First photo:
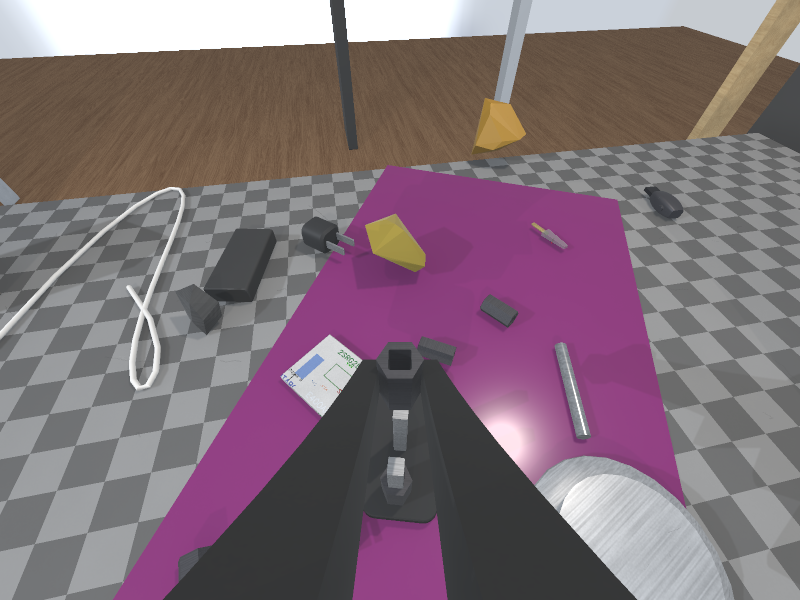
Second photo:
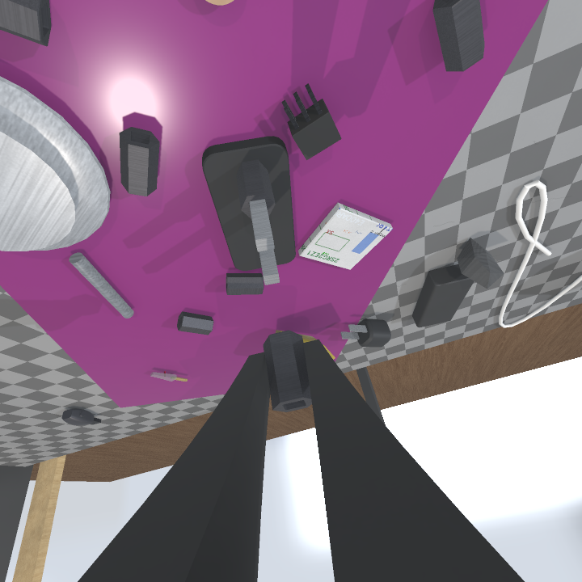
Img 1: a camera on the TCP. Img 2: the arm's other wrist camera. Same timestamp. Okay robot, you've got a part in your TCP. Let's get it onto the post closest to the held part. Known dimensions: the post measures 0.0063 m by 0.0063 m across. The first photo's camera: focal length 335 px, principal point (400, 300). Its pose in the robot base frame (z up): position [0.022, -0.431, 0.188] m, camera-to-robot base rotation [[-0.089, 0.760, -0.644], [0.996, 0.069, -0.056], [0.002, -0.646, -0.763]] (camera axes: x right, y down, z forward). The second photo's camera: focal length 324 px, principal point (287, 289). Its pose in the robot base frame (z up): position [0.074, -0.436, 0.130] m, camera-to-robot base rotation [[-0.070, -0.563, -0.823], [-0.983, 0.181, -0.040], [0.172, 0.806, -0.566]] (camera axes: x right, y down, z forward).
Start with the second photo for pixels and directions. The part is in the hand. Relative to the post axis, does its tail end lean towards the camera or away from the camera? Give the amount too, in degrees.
0°
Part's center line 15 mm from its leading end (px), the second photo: (290, 381)
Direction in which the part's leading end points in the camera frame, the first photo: [0.00, 0.65, 0.76]
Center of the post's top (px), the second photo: (271, 279)
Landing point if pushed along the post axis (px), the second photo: (269, 270)
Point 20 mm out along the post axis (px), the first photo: (401, 390)
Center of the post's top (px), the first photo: (400, 411)
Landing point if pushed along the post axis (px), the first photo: (399, 425)
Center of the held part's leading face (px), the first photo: (399, 393)
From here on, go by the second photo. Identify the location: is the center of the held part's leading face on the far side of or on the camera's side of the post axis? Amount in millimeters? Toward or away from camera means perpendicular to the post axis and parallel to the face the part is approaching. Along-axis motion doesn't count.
6 mm to the camera's side
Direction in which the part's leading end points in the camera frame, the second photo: [-0.17, -0.80, 0.57]
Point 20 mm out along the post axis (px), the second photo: (279, 321)
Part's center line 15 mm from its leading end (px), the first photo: (399, 371)
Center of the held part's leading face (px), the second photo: (282, 339)
